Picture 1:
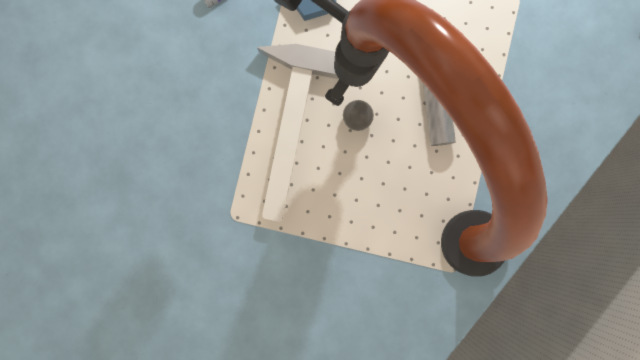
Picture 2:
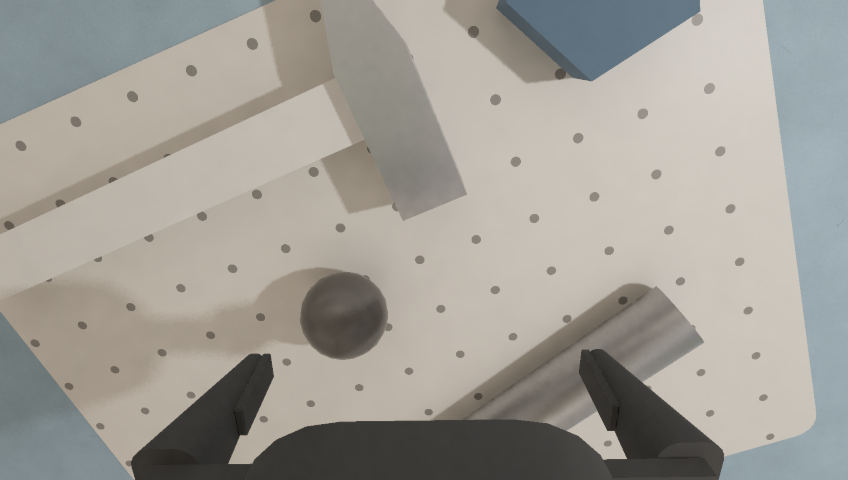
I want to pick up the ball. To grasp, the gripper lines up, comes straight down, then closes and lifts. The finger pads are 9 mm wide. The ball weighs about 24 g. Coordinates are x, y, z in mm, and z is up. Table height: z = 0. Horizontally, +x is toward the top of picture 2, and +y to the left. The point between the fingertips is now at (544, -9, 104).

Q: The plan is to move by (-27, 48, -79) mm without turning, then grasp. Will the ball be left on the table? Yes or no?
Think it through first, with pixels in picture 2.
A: Open fingertips: (225, 314) and (423, 312)
Their height above the table: 24 mm
Way in: clear.
The fingers overlap it by 18 mm from their tips.
Width at the pads: 41 mm
Once gripped, the pads press on it about 10° from head-on.
Weight: about 24 g
Center of mass: (344, 315), 3 mm horizontally from the middle of where it's gripped
The pads can hold that.
Answer: No

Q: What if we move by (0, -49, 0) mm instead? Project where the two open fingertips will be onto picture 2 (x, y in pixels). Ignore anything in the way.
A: (431, 364) and (737, 360)

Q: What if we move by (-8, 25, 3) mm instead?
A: (191, 392) and (497, 388)

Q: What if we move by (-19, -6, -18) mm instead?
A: (309, 380) and (575, 376)

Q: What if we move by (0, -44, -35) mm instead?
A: (415, 309) and (669, 306)

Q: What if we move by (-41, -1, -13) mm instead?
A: (296, 439) and (557, 436)

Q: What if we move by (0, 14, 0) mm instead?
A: (226, 366) and (532, 362)

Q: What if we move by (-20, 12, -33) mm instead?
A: (272, 358) and (518, 355)

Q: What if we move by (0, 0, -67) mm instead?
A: (316, 273) and (533, 270)
